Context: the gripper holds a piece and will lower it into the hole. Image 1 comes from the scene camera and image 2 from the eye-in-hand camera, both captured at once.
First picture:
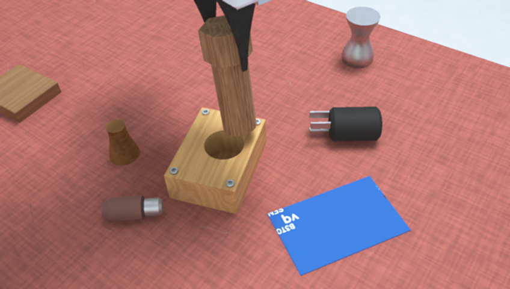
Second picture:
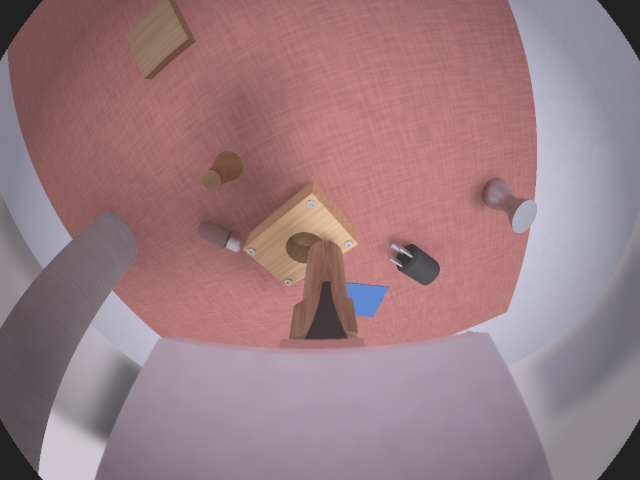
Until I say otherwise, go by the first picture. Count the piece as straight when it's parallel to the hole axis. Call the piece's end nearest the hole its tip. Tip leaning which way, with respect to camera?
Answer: Toward the camera.
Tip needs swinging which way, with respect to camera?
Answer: Away from the camera.
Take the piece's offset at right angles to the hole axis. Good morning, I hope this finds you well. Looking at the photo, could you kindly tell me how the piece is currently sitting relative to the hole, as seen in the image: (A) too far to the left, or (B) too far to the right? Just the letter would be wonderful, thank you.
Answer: B
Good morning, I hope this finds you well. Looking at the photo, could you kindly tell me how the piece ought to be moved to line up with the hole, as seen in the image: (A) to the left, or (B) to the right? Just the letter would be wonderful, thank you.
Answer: A
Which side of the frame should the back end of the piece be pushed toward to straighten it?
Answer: Right
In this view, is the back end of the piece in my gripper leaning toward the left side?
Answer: Yes
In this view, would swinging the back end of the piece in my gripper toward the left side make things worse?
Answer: Yes
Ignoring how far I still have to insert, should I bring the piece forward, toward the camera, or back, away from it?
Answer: I should bring it forward.
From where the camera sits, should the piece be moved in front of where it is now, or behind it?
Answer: in front
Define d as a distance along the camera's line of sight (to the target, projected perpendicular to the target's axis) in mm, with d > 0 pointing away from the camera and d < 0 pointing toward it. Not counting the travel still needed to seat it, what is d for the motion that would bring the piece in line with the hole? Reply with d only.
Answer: -8.3
